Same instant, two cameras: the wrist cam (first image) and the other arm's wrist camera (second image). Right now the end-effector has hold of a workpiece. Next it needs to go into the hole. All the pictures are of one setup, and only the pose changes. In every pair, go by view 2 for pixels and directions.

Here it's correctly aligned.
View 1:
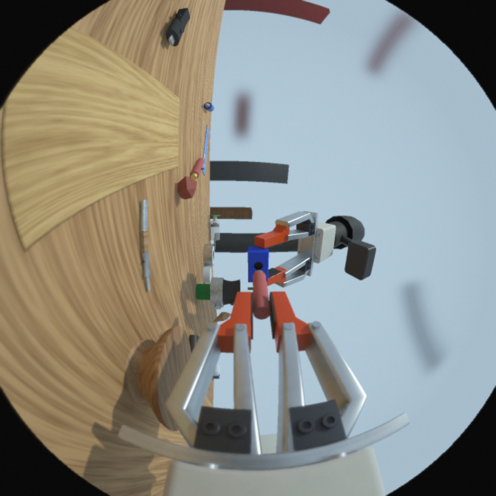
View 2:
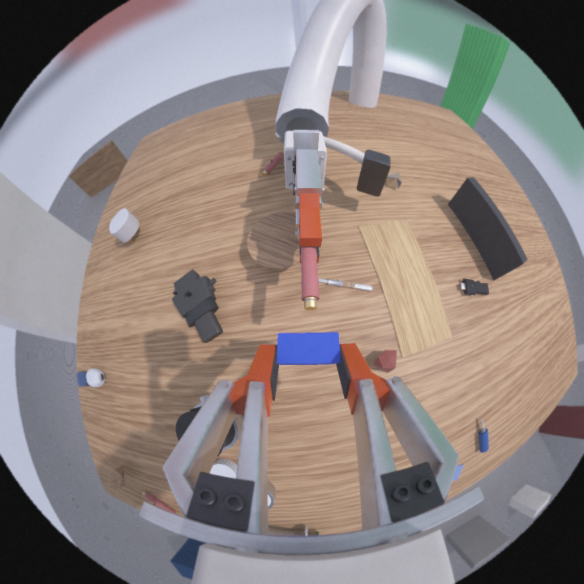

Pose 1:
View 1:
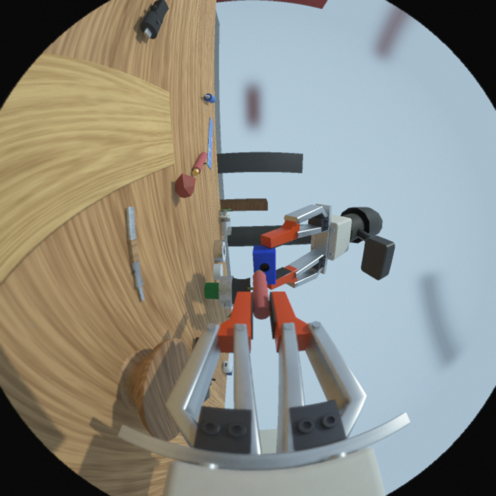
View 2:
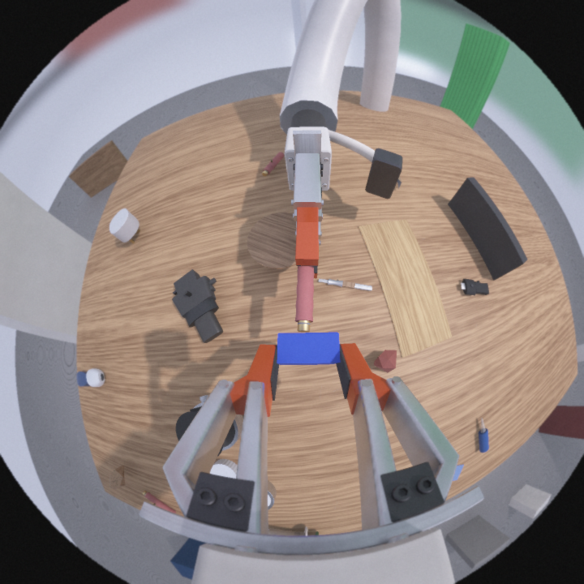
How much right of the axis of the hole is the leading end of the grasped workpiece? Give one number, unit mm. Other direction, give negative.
-4.9
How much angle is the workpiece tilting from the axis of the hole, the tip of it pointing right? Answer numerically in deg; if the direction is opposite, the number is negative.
-3
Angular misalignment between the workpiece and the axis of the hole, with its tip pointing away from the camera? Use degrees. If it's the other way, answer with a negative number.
5
